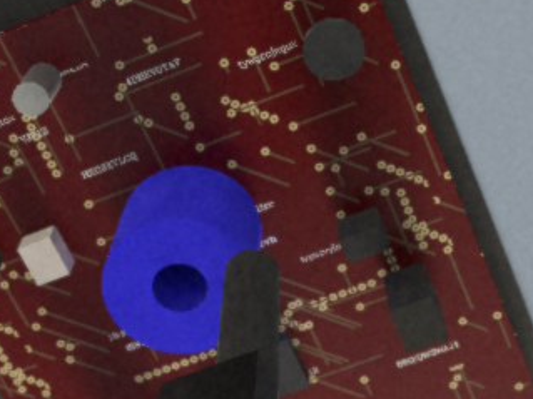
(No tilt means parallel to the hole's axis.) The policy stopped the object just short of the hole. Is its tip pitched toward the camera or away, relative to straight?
Its tip is pitched toward the camera.
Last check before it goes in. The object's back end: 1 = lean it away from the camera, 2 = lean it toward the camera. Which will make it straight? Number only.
2
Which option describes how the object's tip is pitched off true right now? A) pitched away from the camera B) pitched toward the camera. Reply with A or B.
B
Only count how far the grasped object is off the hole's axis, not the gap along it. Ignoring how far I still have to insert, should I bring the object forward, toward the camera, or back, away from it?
I should bring it back.
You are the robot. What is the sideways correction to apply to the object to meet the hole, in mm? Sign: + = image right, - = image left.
-8.3 mm
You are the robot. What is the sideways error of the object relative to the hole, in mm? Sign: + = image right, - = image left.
+8.3 mm
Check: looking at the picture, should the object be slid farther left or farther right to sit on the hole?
Farther left
